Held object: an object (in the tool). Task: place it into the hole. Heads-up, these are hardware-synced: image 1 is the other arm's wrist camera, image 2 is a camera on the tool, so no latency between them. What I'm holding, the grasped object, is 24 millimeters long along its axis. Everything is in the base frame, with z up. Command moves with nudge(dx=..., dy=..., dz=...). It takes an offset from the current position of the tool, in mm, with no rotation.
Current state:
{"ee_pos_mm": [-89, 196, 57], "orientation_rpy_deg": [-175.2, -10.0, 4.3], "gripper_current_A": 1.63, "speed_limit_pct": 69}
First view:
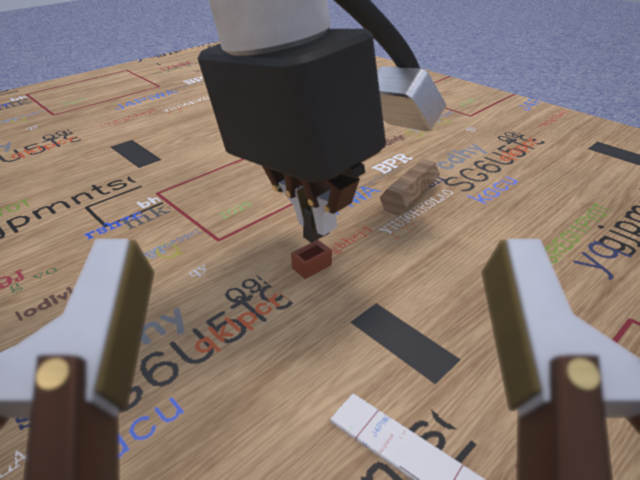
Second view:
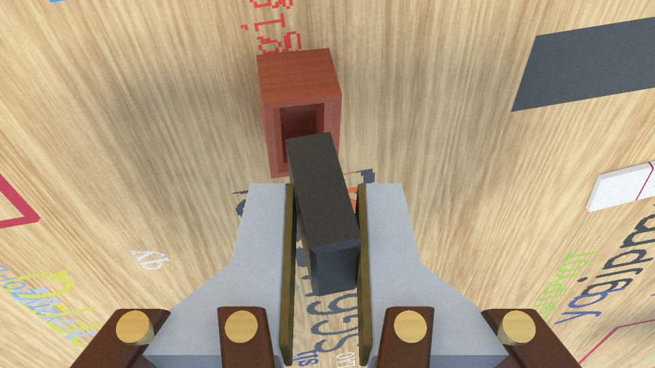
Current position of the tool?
[-89, 196, 57]

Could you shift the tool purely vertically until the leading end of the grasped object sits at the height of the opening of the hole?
nudge(dx=0, dy=0, dz=-10)

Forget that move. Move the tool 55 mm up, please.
nudge(dx=0, dy=0, dz=55)
